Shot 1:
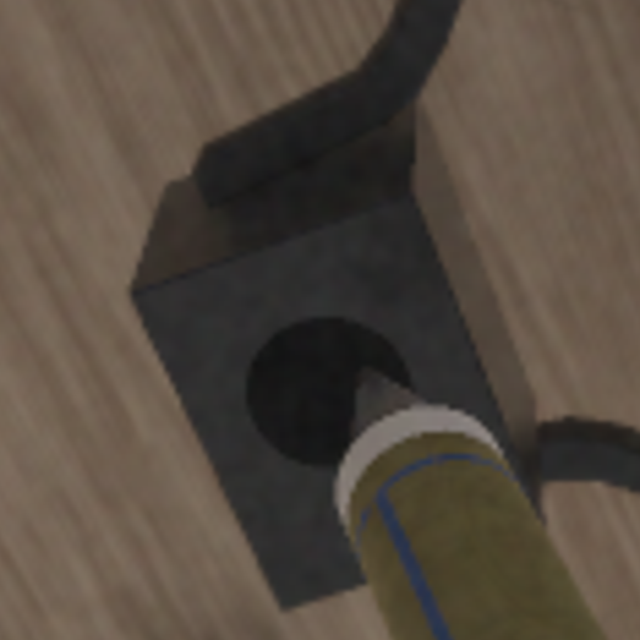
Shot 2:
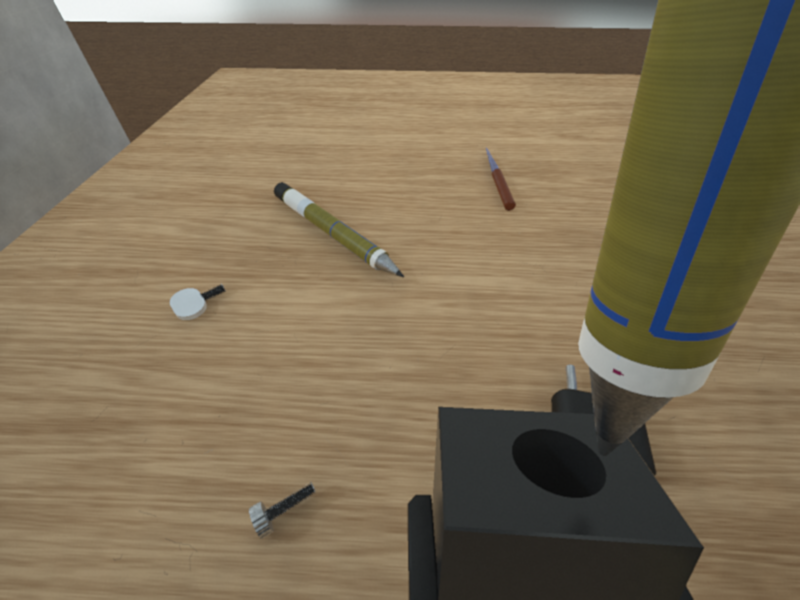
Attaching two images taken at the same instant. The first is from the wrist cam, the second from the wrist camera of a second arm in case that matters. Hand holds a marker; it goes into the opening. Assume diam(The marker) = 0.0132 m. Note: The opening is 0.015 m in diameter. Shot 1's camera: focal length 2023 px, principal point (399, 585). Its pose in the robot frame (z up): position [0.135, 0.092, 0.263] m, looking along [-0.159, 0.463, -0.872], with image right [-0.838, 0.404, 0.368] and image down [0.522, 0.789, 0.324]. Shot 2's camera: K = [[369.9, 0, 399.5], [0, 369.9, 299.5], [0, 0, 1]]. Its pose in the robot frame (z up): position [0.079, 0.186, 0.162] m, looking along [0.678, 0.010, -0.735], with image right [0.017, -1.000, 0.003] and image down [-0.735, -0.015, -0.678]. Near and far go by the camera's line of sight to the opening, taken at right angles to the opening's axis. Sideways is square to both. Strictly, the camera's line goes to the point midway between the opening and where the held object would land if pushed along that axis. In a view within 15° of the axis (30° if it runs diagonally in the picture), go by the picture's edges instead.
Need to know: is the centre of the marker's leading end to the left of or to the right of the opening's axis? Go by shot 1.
Right
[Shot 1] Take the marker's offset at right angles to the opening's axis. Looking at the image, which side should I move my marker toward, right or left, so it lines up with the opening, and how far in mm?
Left, 3 mm
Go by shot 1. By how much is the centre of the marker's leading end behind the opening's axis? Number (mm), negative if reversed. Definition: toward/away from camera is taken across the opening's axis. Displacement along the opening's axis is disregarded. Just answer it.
-6
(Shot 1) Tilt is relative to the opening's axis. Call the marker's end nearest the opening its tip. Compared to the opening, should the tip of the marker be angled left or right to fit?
Right.
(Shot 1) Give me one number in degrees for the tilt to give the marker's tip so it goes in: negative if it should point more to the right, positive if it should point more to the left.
-14°
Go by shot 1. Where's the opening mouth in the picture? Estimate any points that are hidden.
(329, 394)
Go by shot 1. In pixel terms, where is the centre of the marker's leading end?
(366, 373)
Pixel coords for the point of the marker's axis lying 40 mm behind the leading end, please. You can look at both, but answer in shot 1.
(486, 620)
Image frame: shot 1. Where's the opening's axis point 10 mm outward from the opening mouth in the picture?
(323, 445)
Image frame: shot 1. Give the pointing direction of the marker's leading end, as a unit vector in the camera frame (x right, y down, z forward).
[-0.22, -0.51, 0.83]
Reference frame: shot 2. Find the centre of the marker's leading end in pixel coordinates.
(603, 452)
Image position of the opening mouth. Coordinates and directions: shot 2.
(557, 459)
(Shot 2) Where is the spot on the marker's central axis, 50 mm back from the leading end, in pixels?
(748, 52)
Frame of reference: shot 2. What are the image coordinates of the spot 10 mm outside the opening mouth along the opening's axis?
(567, 412)
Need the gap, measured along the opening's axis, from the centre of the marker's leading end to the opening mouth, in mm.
7 mm
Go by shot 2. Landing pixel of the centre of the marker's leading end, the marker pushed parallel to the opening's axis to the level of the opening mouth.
(593, 487)
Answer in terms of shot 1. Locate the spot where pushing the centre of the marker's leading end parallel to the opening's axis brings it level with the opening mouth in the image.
(369, 338)
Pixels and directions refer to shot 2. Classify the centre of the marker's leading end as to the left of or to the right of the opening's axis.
Right
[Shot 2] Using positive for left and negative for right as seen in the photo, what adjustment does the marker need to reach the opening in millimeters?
+6 mm
